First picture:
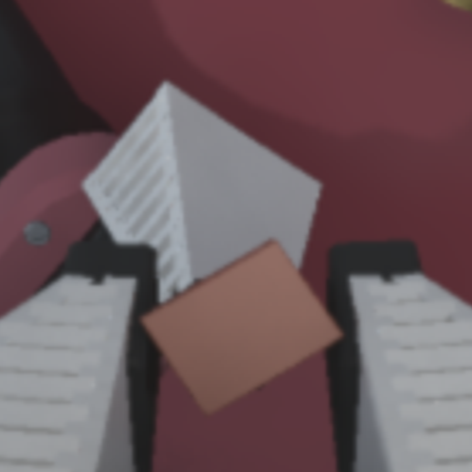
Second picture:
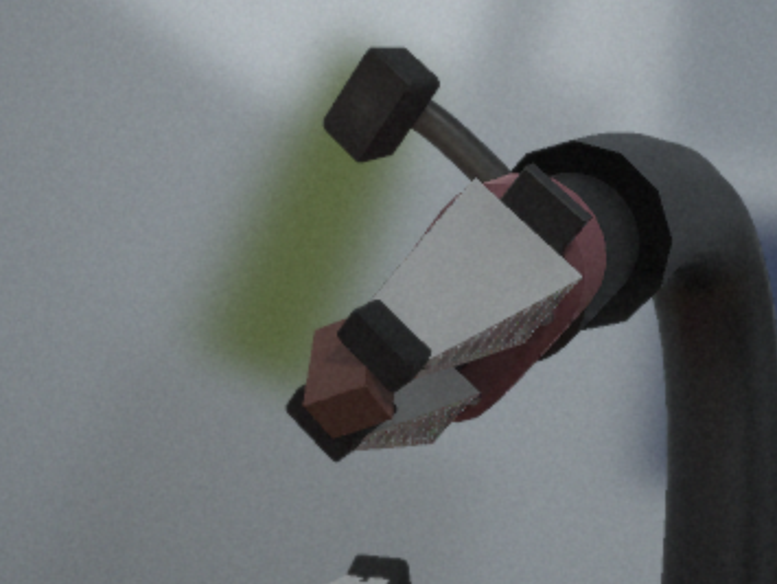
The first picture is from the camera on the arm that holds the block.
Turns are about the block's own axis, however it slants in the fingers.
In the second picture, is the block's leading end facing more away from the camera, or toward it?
toward

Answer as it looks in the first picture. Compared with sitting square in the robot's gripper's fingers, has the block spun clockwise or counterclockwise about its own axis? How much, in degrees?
32.0 deg counterclockwise
